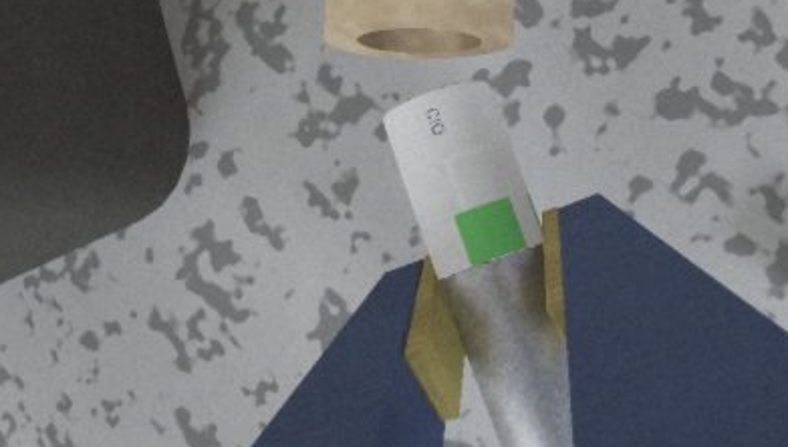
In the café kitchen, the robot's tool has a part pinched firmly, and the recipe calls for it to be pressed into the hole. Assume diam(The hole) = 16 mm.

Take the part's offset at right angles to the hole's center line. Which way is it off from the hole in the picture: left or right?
Right
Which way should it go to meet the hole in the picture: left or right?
Left
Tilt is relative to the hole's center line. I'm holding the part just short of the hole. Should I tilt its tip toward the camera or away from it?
Toward the camera.
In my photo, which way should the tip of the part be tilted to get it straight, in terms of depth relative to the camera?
Toward the camera
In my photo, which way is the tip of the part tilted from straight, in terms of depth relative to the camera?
Away from the camera
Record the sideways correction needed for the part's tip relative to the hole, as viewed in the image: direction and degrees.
Right, 19°
